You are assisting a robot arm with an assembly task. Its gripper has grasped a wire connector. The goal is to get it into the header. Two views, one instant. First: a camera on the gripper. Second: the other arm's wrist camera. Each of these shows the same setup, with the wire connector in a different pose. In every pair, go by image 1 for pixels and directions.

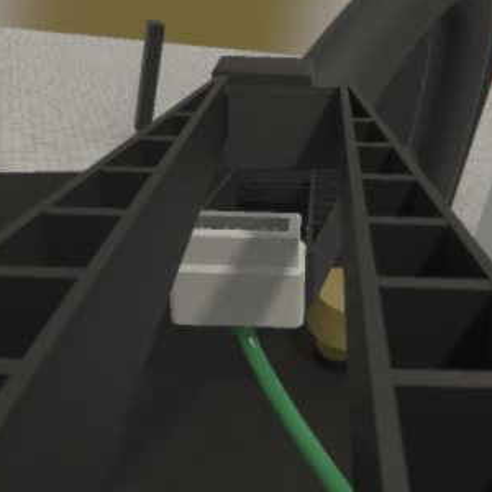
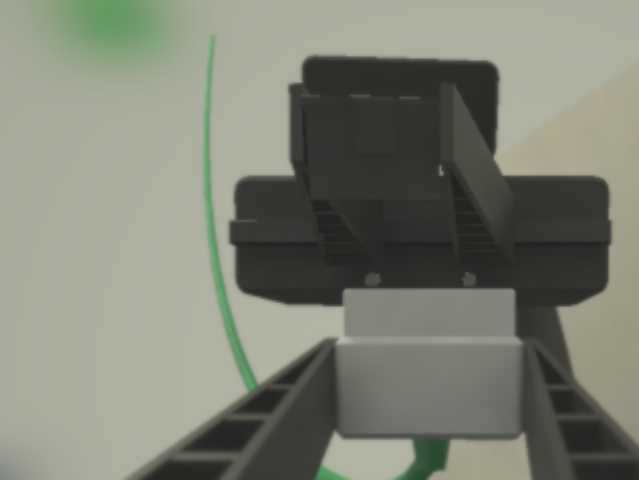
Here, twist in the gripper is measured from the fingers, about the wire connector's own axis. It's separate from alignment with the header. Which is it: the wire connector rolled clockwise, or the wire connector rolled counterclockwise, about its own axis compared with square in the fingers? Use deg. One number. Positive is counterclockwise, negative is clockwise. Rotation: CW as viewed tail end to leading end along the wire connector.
9
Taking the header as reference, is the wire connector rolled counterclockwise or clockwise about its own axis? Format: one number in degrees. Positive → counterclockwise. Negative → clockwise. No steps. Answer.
9
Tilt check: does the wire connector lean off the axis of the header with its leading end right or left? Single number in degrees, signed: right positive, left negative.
-1
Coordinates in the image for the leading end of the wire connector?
(282, 168)
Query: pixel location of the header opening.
(238, 223)

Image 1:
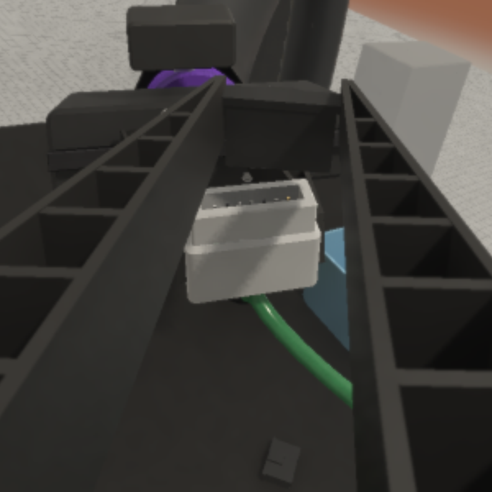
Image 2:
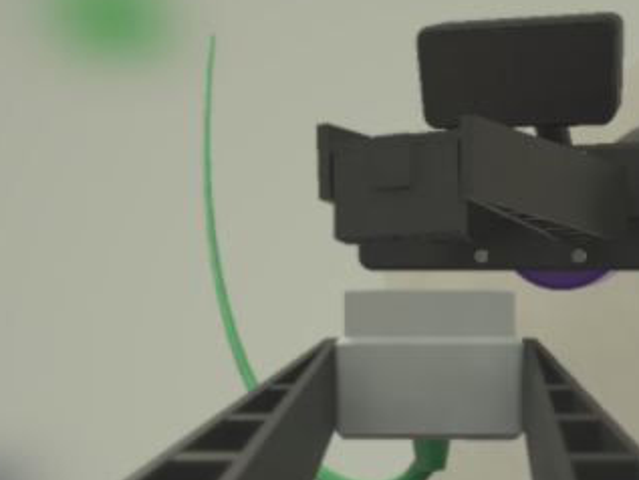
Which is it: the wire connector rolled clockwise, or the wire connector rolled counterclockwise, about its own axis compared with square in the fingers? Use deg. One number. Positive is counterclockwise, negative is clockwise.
0
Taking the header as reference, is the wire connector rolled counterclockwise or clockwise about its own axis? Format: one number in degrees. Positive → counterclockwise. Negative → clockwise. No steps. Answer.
-16
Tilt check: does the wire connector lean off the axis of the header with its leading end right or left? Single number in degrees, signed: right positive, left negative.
-1
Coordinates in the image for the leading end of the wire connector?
(278, 163)
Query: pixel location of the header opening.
(252, 196)

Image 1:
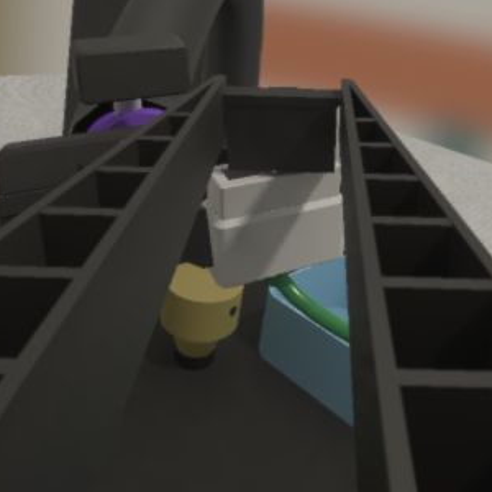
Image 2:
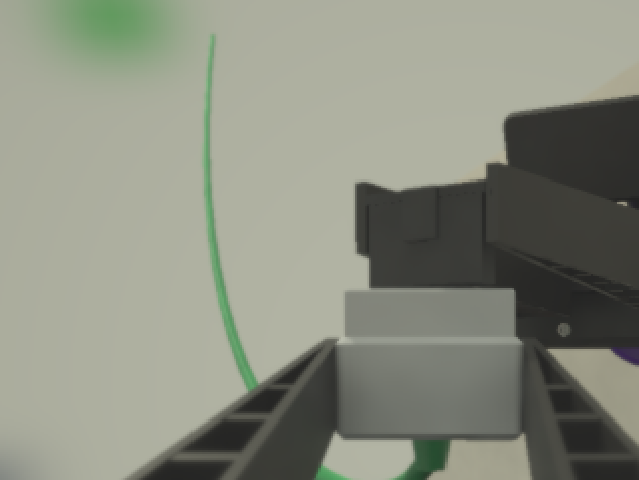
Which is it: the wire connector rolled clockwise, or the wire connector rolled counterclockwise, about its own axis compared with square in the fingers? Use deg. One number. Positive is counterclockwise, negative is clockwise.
0
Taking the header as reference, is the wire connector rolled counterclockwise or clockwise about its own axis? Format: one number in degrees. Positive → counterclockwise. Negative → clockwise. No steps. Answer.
-27
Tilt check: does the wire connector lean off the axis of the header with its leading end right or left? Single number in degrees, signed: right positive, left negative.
0
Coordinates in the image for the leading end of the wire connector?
(282, 167)
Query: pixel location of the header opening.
(274, 165)
